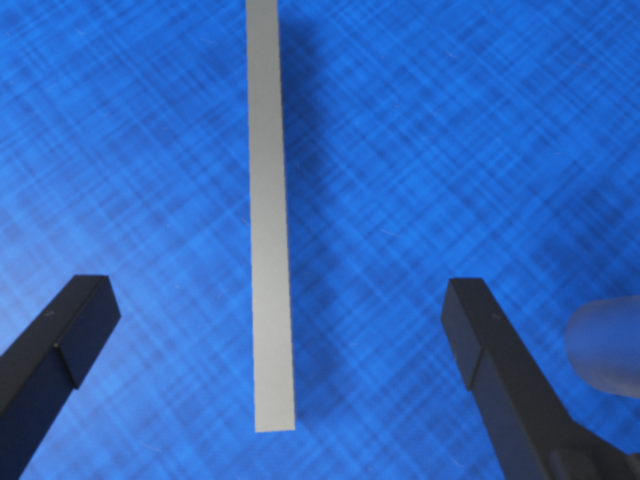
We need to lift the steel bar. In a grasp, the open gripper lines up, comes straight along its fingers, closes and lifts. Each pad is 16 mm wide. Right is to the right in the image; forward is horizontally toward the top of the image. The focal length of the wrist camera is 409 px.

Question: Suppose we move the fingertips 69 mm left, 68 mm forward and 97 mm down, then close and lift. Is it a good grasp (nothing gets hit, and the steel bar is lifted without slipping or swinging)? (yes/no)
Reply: no

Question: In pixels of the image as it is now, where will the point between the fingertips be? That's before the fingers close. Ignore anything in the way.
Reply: [174, 192]

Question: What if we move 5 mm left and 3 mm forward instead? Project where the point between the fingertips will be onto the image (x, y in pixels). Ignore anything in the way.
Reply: [263, 286]

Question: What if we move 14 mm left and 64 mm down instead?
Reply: [260, 310]

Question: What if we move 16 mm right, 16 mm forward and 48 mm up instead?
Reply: [345, 194]

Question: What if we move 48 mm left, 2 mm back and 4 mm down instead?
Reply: [124, 305]
